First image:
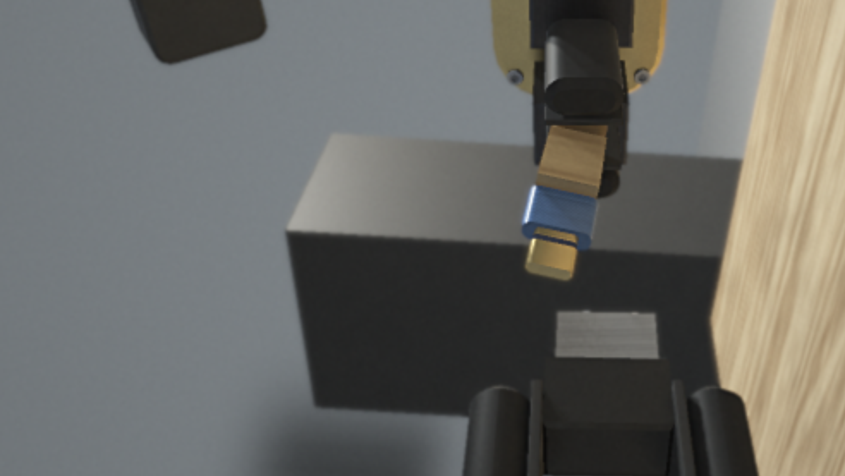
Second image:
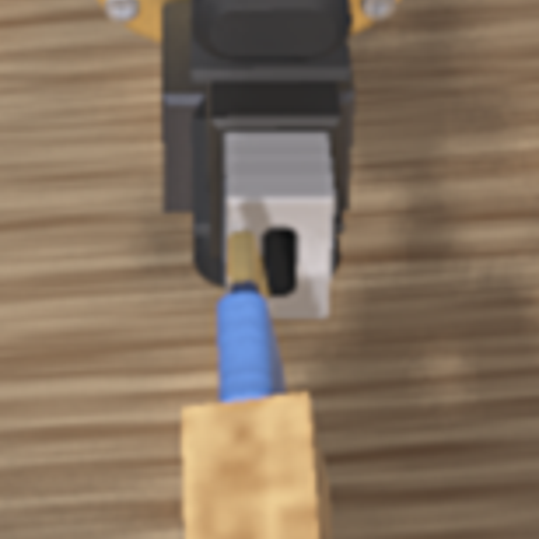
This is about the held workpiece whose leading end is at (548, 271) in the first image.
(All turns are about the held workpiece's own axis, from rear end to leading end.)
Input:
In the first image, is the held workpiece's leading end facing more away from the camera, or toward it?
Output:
Toward
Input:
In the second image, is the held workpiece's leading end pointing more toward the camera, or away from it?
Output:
Away
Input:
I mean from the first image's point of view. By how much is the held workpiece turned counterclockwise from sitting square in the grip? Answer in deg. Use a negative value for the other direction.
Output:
-10
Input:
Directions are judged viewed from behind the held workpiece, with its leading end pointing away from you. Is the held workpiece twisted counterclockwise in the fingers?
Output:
Yes
